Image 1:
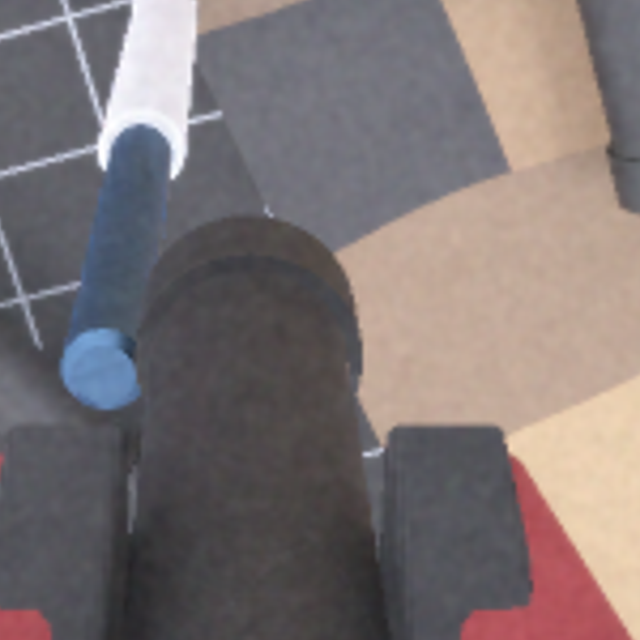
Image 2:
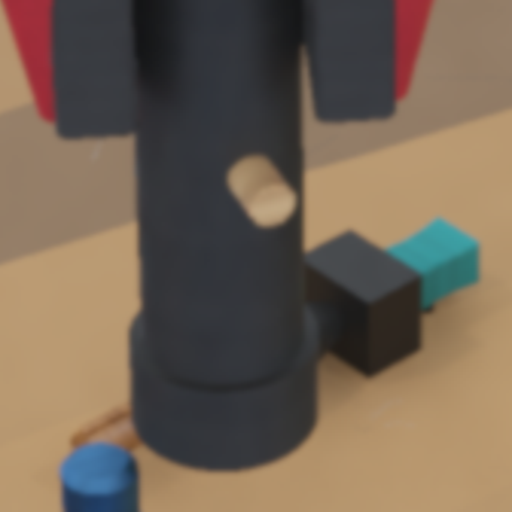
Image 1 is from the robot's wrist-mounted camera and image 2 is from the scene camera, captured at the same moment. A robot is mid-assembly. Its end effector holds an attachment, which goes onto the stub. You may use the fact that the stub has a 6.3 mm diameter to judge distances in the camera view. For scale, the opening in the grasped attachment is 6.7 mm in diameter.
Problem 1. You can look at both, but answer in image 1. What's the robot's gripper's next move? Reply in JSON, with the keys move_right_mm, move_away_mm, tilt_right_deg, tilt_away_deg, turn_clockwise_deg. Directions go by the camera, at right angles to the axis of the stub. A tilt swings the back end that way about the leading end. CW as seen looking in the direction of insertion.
{"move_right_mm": -9.9, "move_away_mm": 5.4, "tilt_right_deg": 0, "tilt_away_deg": 0, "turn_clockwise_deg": 0}

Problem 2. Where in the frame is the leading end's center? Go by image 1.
(247, 315)

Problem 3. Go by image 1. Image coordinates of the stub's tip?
(104, 374)

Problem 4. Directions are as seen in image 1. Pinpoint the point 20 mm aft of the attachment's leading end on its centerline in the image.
(250, 442)

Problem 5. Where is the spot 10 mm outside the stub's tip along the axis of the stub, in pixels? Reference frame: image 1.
(93, 436)

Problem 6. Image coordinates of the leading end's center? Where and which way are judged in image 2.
(225, 415)

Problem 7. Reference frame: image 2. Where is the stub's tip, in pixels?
(99, 460)

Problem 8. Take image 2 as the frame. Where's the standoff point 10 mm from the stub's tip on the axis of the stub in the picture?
(94, 358)

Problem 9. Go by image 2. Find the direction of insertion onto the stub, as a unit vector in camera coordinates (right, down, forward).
[0.00, 0.86, 0.51]

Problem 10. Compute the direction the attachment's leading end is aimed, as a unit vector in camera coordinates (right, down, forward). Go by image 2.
[0.00, 0.86, 0.51]

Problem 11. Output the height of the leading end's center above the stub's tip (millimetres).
0

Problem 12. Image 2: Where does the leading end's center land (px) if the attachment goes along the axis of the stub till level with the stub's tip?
(225, 416)

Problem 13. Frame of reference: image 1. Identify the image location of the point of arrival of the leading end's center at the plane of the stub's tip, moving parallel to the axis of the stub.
(247, 314)
